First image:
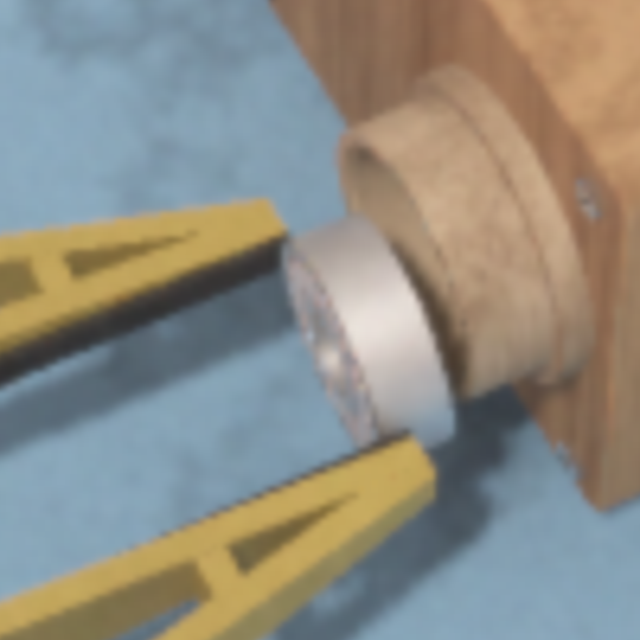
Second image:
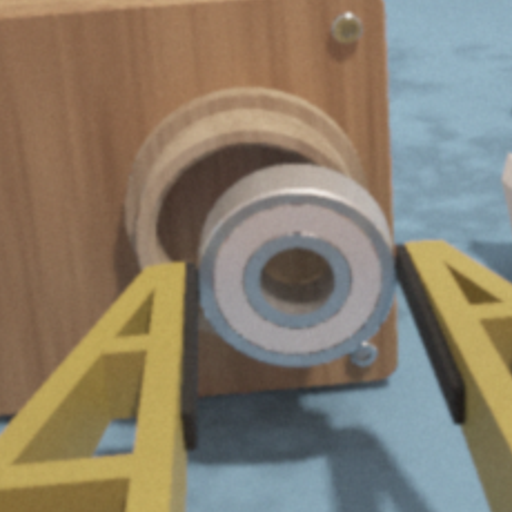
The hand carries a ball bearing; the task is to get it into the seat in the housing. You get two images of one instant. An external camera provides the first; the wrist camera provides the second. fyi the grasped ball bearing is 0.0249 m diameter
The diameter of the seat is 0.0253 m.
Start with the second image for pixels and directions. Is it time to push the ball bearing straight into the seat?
No. Tilt the ball bearing's tail end 3 deg right and 2 deg closer to the camera, pivoting on its leading end. Shift the ball bearing 6 mm left and 2 mm closer to the camera. Then slide it straight in.

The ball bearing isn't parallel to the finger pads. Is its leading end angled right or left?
right
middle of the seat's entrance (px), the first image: (404, 265)
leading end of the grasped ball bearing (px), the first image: (402, 326)
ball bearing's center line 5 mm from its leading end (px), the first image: (357, 344)
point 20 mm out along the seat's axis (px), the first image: (228, 343)
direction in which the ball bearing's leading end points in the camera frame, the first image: [0.92, -0.36, 0.17]
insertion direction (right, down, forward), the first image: [0.89, -0.38, 0.23]
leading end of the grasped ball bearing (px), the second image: (295, 252)
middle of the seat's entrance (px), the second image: (250, 237)
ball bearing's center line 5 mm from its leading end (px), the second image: (296, 270)
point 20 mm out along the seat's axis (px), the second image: (257, 307)
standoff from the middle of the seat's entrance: 3 mm
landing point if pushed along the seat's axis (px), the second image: (293, 242)
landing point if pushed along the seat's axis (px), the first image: (430, 313)

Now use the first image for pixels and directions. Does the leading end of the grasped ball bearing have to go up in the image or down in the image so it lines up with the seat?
up

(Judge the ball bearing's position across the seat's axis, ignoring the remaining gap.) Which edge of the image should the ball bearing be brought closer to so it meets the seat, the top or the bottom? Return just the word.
top
